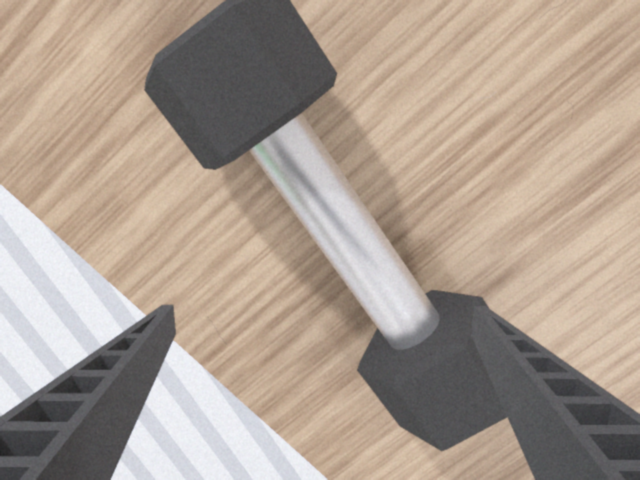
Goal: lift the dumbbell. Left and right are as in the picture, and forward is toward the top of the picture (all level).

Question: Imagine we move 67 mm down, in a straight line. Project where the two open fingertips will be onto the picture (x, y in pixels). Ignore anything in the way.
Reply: [216, 247] and [431, 247]

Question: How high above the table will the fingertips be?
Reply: 15 mm

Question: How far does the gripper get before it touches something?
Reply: All the way

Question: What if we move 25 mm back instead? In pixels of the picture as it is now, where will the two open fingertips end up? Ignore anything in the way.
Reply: [181, 389] and [465, 390]

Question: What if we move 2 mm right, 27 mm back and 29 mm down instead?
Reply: [206, 350] and [450, 352]

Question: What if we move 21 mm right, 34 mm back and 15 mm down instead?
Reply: [255, 387] and [514, 388]

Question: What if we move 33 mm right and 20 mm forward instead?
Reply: [283, 259] and [594, 260]

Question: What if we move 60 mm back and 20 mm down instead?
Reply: [202, 440] and [444, 442]

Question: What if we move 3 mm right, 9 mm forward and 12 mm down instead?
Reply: [193, 277] and [475, 278]
